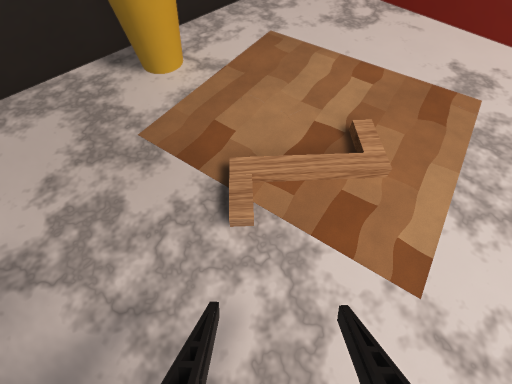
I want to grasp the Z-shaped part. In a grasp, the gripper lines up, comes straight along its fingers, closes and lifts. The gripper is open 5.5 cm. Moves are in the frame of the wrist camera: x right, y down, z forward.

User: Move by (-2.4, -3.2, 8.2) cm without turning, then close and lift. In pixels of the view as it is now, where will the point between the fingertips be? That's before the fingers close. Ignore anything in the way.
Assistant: (238, 221)

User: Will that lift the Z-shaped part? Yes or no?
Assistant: No

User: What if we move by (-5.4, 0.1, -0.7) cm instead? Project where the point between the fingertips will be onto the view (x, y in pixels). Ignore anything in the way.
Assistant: (156, 319)

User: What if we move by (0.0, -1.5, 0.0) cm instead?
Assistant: (278, 279)
